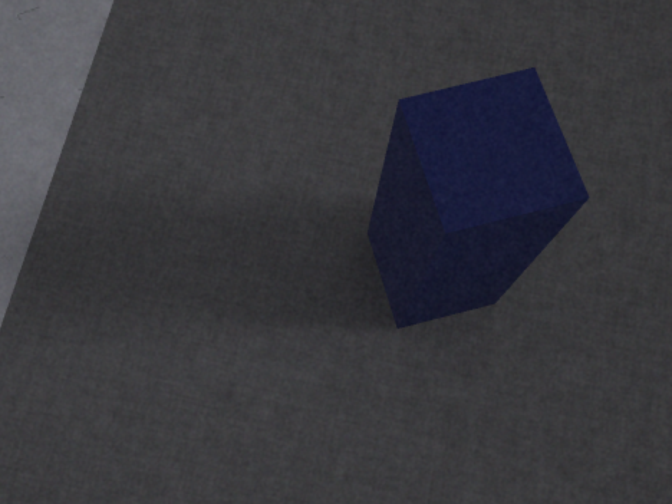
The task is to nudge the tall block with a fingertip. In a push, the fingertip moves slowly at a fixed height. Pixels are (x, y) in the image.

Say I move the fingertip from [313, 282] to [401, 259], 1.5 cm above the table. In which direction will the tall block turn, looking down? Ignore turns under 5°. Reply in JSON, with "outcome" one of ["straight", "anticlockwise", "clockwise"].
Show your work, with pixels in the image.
In the image, it goes mostly right.
The center of mass is at [454, 219]. Projected to the push's height, it's at [439, 249].
The push's line passes through the center of mass.
Pushing right, through the center of mass, slides it with almost no turn.
Answer: {"outcome": "straight"}
